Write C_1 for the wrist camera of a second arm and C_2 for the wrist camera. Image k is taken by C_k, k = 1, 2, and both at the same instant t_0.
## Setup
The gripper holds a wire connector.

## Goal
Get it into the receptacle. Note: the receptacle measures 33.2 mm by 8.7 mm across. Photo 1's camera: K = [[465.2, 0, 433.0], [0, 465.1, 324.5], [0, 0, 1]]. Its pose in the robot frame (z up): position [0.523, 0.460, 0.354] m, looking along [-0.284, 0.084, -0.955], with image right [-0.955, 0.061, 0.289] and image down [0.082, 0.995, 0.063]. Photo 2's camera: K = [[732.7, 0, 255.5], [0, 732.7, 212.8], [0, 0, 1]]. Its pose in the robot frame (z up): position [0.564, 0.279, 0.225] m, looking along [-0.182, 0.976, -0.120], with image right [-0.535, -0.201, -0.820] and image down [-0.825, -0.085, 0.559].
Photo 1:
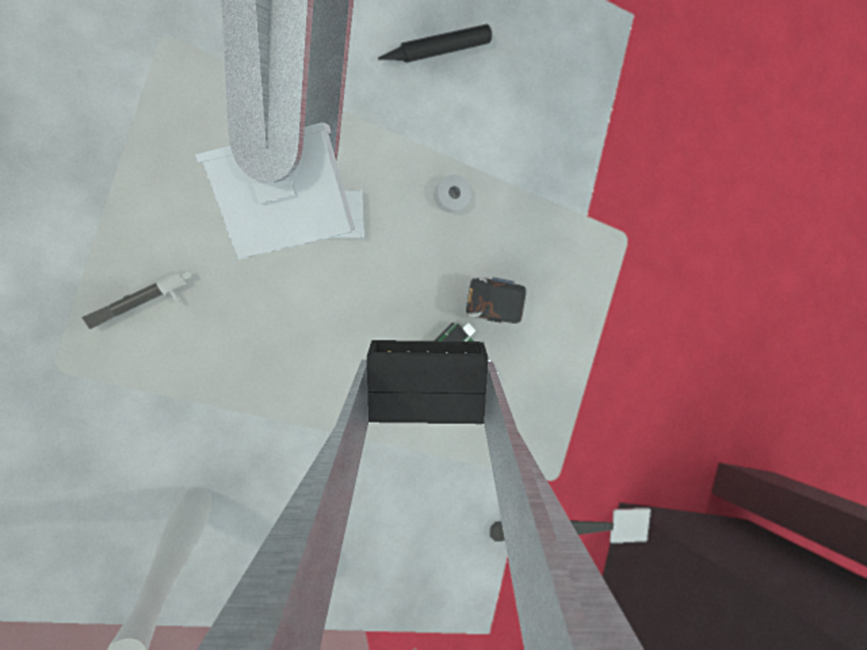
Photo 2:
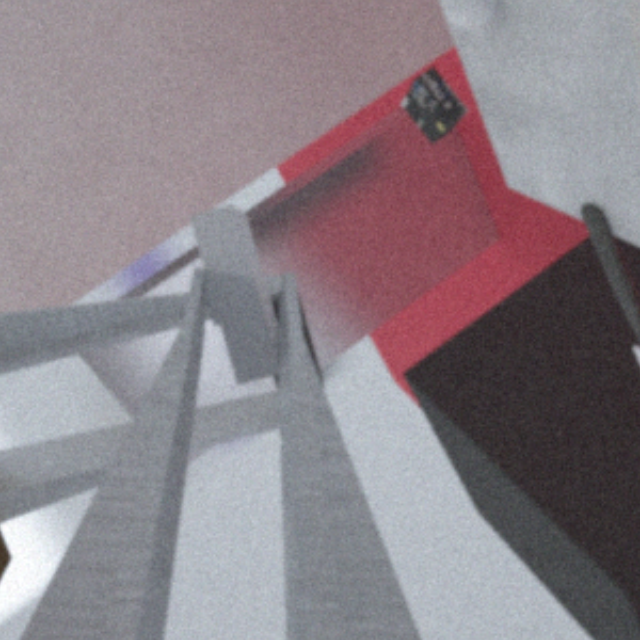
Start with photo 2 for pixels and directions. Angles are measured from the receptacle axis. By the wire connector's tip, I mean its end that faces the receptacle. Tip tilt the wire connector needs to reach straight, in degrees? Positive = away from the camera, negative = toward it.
-14.0°

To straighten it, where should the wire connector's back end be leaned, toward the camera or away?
It should be leaned away from the camera.

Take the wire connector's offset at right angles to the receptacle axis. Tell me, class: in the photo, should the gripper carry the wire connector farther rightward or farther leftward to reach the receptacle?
It should carry it farther rightward.

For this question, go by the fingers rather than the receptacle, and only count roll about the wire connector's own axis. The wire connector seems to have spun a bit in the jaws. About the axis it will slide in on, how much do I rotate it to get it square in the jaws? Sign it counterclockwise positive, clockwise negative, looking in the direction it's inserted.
-19.1°

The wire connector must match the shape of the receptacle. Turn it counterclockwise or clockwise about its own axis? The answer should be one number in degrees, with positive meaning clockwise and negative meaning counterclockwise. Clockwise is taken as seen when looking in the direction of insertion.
1.3

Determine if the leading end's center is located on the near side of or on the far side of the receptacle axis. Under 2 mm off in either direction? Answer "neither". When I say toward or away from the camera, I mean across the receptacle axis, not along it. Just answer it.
near side

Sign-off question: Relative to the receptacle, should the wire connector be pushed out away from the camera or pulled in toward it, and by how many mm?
Out away from the camera, 35.6 mm
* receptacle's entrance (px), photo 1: (427, 347)
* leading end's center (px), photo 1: (298, 244)
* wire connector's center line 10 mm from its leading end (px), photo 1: (286, 209)
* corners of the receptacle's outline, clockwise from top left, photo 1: (376, 341), (479, 343), (482, 353), (372, 352)
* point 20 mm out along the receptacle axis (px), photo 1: (428, 285)
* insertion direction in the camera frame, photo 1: [-0.02, 0.94, 0.34]
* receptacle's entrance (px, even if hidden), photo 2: (291, 364)
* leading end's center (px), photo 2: (247, 282)
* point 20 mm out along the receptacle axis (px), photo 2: (293, 397)
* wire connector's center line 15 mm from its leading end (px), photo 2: (241, 288)
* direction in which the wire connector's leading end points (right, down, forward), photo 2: [0.07, 0.01, 1.00]
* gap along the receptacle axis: 31.9 mm
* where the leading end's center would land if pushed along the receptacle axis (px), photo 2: (251, 245)
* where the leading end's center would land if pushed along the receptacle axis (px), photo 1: (306, 347)

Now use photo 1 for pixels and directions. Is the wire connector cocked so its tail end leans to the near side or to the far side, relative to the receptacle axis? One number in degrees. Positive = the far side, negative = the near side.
3.4

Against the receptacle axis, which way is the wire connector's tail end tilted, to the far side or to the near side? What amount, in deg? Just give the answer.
far side, 3.4°

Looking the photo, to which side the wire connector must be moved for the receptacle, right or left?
Right

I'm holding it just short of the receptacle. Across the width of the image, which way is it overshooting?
To the left.
